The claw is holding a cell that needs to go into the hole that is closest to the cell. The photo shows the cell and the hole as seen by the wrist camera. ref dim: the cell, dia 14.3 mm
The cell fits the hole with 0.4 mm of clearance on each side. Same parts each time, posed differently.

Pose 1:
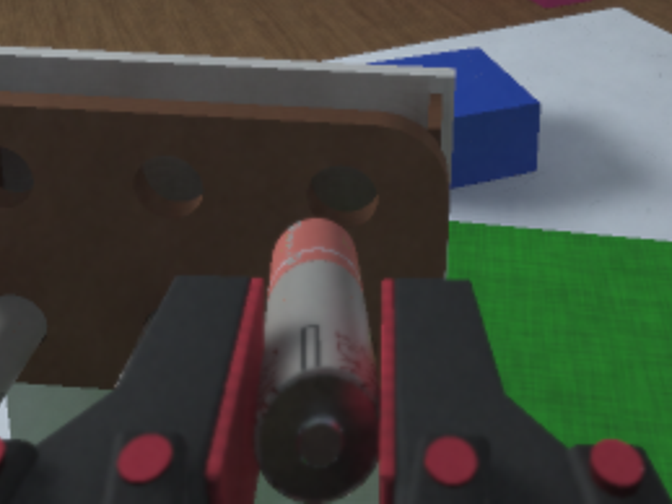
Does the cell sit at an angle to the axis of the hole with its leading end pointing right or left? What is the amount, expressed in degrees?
left, 6°
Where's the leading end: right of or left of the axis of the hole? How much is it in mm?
left, 2.3 mm
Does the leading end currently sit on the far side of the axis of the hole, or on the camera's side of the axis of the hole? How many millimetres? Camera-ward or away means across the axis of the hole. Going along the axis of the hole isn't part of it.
camera's side, 9.3 mm
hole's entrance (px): x=341, y=197

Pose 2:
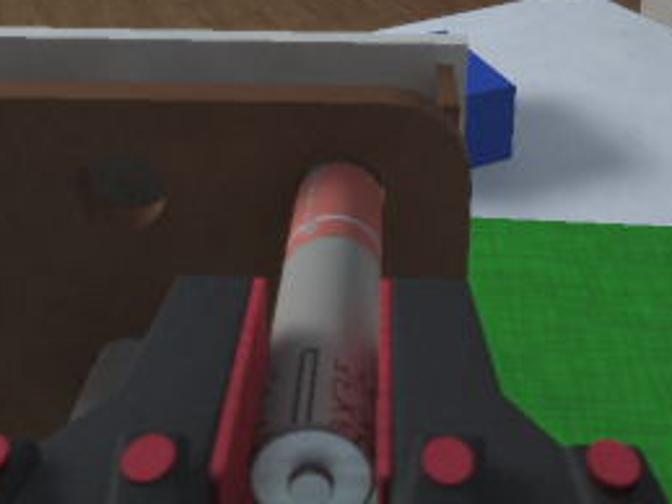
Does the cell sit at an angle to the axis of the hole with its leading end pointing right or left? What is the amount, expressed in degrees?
0°
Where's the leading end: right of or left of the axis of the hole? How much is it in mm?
0.0 mm
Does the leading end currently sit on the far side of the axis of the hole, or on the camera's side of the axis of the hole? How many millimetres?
0.0 mm
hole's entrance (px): x=340, y=194

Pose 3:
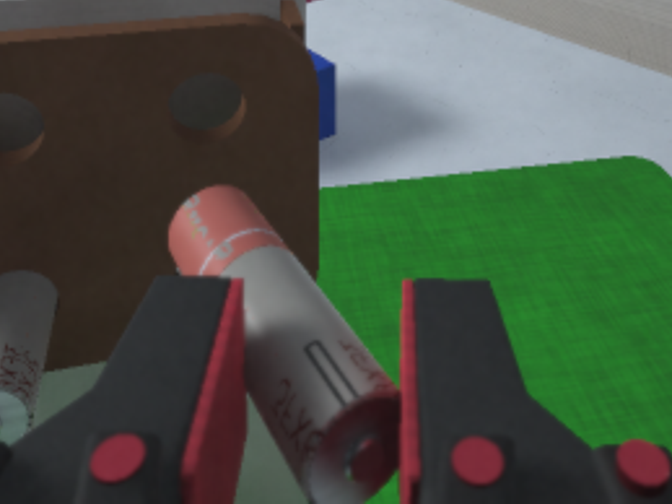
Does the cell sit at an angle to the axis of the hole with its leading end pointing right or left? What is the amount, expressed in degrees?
left, 17°
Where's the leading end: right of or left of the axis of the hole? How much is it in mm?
left, 0.7 mm
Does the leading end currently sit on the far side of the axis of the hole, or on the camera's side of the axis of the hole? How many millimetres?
far side, 5.2 mm
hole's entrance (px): x=206, y=109

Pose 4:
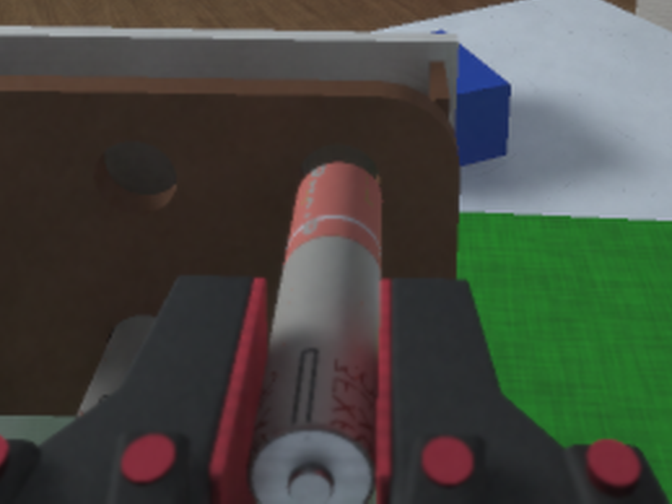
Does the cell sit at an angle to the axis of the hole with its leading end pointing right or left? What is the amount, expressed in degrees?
0°
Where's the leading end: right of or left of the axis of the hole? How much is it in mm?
right, 0.5 mm
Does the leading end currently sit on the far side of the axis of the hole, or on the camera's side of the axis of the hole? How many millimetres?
camera's side, 4.3 mm
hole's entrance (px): x=338, y=181
